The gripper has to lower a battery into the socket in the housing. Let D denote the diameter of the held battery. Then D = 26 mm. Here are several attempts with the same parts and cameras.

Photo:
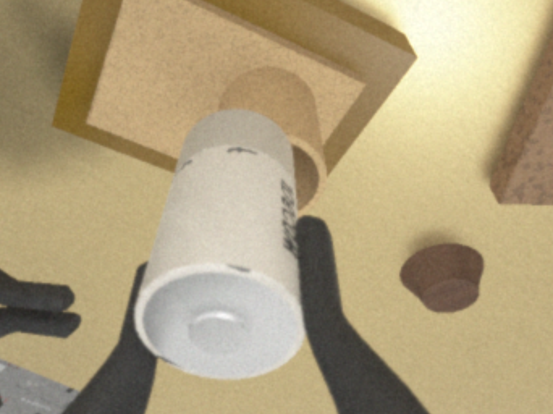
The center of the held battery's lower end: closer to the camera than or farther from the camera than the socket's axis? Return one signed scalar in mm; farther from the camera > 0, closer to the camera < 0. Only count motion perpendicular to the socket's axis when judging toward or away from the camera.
-13.1
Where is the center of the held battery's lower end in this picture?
(236, 159)

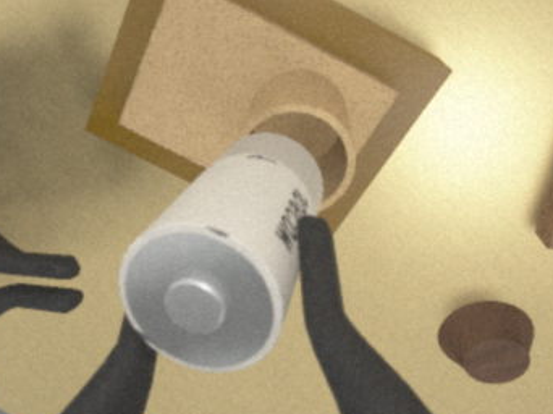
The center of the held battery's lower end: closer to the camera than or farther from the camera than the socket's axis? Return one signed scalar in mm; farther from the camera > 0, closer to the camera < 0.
2.1
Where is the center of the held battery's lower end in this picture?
(267, 185)

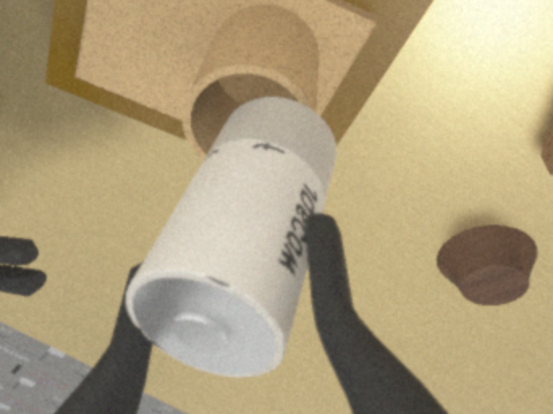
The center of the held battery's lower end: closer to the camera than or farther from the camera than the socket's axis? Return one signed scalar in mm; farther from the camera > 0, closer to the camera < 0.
1.4
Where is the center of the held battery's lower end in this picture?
(278, 148)

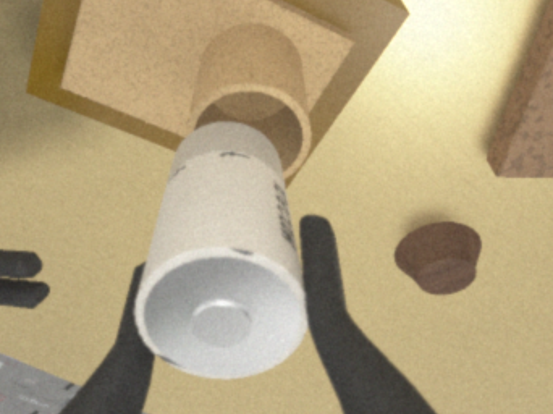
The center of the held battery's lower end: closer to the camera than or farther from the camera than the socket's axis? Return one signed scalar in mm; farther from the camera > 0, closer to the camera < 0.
3.8
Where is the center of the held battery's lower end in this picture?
(226, 173)

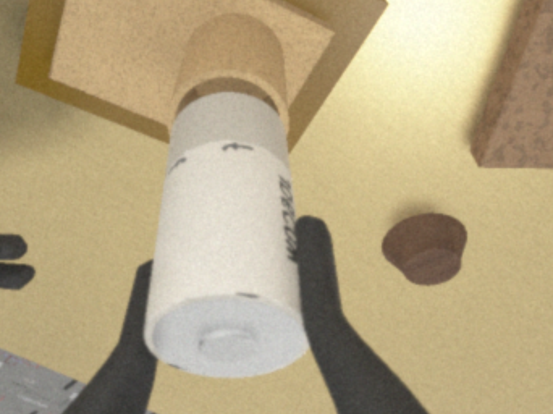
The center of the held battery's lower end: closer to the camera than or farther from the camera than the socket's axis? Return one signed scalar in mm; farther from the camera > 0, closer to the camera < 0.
-4.3
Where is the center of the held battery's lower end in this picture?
(228, 140)

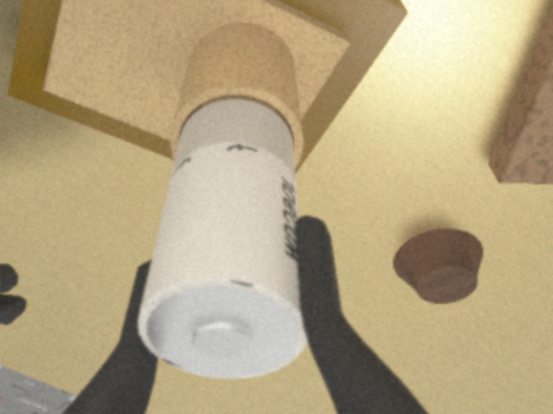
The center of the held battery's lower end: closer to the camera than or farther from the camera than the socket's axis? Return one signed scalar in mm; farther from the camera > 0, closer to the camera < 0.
0.0
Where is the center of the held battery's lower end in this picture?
(235, 149)

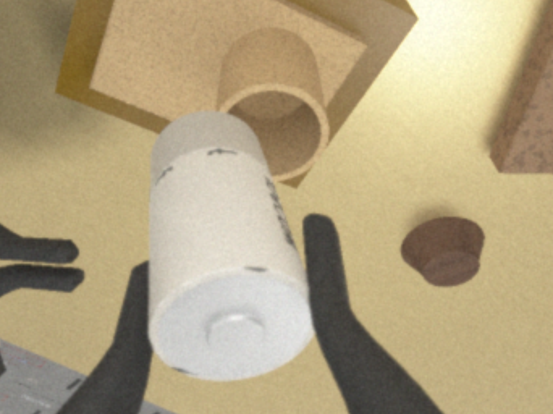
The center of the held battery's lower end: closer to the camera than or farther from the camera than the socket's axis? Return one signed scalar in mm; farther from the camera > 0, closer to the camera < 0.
-3.9
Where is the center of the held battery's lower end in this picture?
(206, 161)

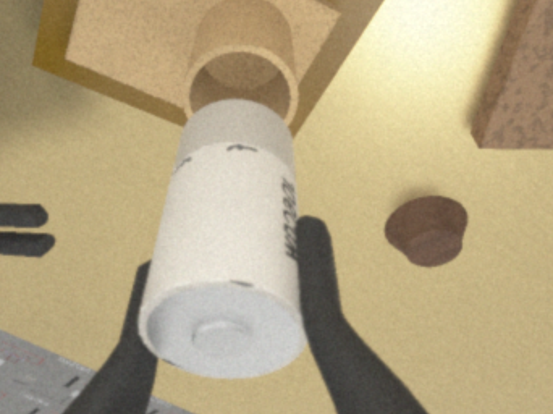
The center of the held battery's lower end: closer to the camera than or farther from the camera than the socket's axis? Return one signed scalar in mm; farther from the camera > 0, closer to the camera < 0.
-0.1
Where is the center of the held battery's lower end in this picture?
(236, 149)
